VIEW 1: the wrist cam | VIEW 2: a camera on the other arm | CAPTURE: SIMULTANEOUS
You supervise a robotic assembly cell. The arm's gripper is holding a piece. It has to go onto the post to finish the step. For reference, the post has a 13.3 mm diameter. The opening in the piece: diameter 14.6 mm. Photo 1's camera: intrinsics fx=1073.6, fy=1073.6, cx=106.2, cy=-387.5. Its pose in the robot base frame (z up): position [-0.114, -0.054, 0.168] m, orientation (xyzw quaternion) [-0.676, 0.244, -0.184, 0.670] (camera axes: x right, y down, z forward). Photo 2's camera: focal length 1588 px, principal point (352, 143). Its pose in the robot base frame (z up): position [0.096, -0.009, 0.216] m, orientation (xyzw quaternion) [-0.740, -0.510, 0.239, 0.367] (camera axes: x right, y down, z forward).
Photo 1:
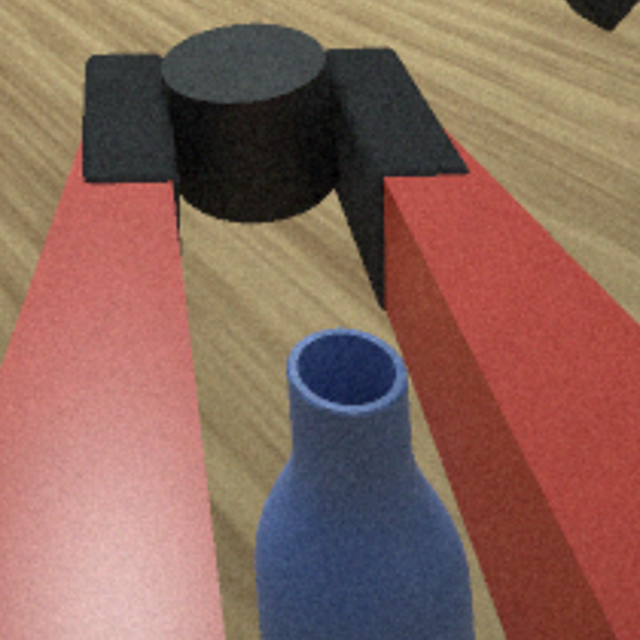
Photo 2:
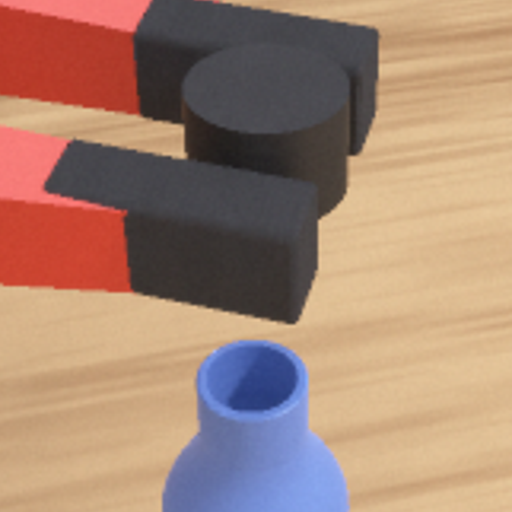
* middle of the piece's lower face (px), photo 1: (257, 174)
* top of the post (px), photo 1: (346, 368)
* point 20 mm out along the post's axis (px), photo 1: (333, 193)
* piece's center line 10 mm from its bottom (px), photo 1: (245, 87)
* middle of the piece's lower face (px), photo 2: (267, 183)
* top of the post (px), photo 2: (252, 377)
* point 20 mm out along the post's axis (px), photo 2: (248, 251)
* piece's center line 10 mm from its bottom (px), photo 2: (266, 110)
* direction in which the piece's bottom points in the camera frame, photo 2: [-0.02, 0.82, 0.57]
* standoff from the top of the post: 23 mm
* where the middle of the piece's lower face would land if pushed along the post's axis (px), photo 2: (269, 329)
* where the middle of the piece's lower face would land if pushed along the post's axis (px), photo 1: (272, 375)

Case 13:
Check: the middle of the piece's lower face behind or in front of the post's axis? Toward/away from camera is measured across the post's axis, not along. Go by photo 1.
in front

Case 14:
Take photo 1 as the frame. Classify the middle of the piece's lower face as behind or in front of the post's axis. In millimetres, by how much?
in front, 1 mm

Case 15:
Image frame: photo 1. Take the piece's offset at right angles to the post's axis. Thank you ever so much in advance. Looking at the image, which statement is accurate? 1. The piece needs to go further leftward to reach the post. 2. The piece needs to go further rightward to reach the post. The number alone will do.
2

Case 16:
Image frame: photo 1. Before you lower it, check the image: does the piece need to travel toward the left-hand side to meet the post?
No

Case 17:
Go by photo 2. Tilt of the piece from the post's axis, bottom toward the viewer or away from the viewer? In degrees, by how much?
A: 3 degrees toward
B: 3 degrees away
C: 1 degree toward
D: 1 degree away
A

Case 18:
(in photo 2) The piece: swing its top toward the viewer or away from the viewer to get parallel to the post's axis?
toward
